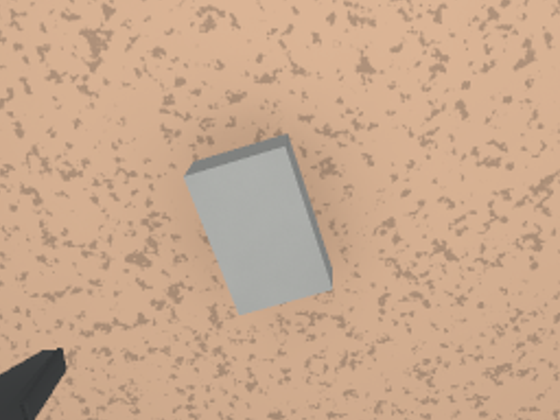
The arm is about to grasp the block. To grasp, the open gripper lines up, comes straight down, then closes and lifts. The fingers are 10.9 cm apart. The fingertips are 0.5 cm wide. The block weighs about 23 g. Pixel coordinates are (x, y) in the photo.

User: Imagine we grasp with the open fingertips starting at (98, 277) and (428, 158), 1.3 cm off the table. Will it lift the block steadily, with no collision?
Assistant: Yes
